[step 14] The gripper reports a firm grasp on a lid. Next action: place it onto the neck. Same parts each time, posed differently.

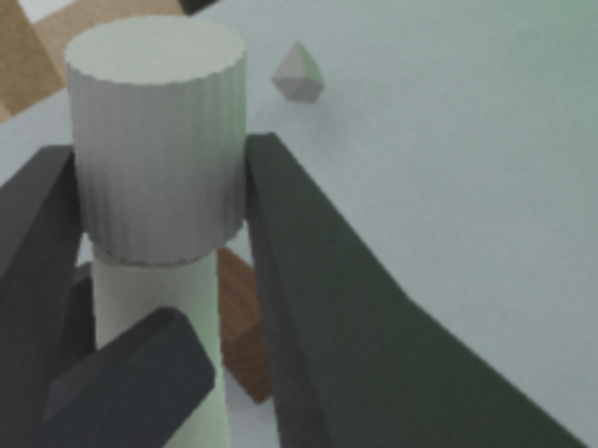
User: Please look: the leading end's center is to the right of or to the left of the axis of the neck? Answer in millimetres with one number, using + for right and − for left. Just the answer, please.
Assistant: +1.8

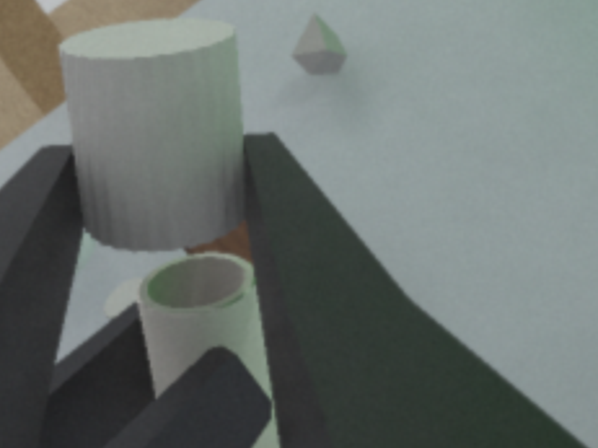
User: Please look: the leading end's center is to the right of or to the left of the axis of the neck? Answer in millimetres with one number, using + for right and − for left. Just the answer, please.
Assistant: -2.3

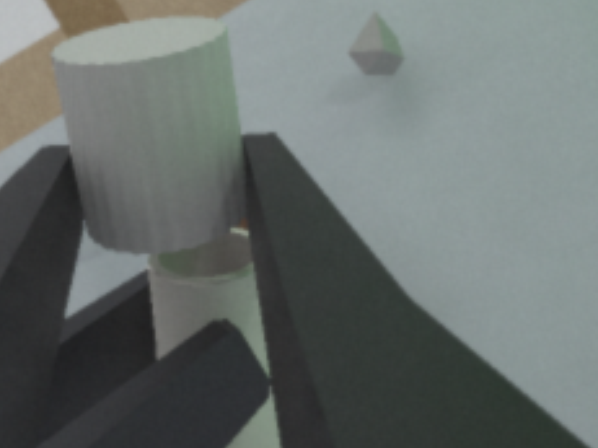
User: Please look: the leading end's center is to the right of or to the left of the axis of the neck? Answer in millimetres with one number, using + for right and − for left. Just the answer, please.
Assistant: -5.1

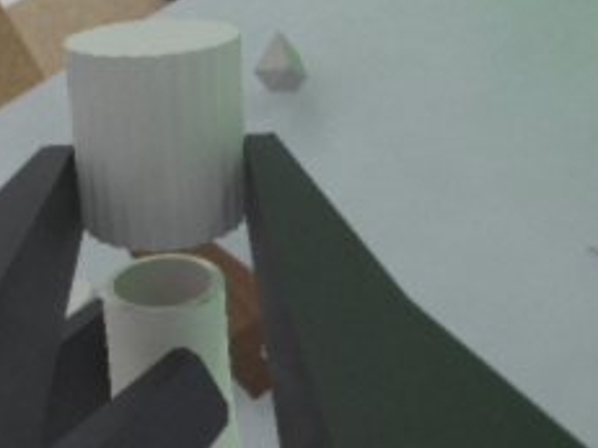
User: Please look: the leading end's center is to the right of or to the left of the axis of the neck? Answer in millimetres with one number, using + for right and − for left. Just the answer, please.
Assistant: +1.1

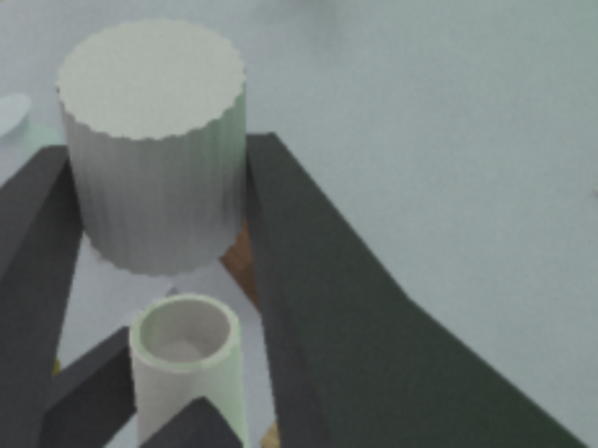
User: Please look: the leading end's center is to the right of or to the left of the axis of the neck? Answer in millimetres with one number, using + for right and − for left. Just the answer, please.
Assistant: -1.6

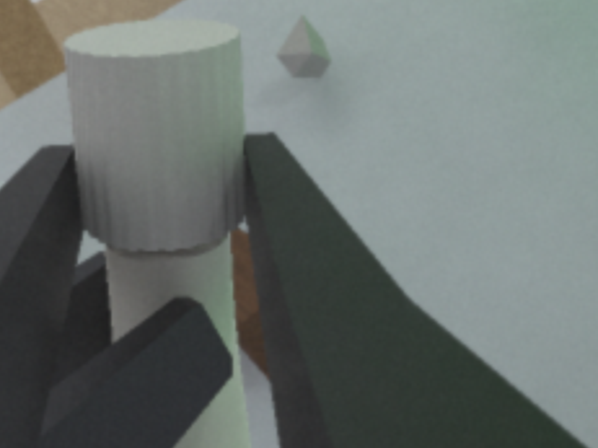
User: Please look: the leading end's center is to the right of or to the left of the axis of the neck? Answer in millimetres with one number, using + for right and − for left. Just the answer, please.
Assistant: 0.0

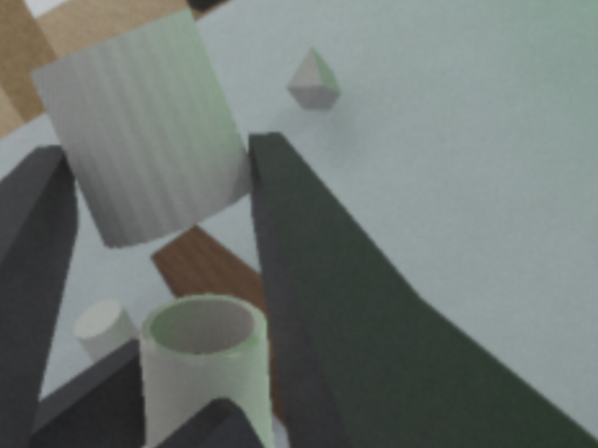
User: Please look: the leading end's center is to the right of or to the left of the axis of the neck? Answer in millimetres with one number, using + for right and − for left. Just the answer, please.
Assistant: -2.0

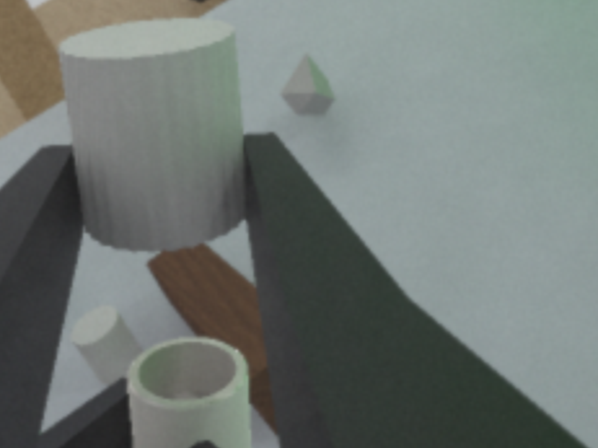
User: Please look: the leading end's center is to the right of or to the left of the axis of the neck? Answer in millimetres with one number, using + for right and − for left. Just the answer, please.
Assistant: -1.3
